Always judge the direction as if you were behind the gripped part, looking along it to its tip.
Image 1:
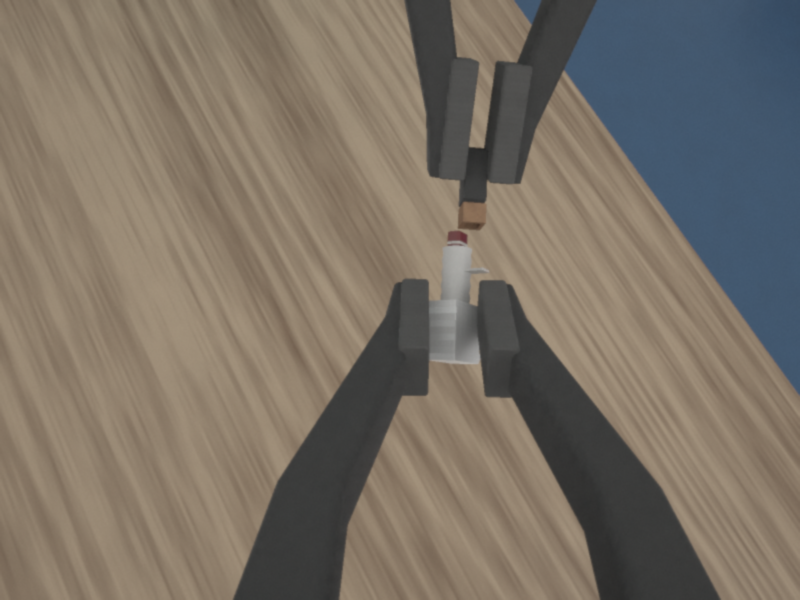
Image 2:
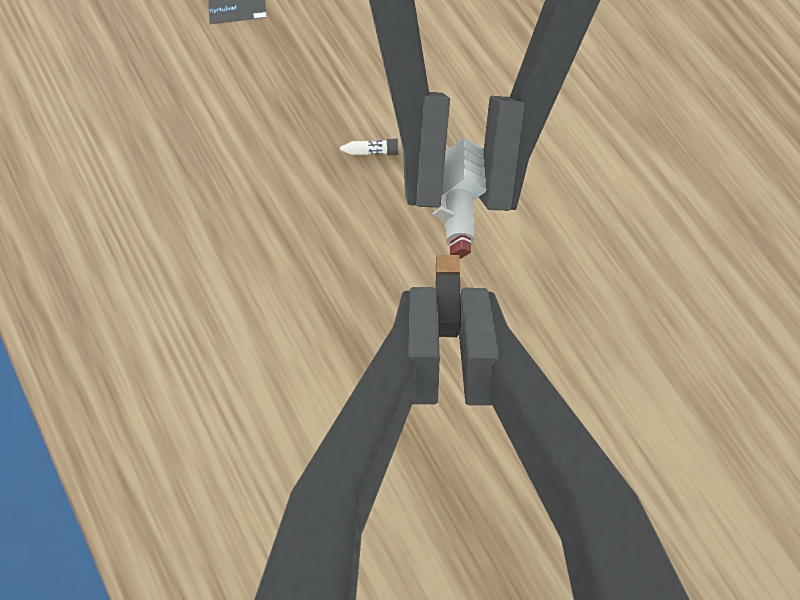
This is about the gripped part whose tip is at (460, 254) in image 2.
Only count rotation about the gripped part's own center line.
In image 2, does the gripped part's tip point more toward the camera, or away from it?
Toward
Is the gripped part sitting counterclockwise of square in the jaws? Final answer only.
Yes
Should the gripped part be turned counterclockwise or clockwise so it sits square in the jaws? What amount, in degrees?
31 degrees clockwise
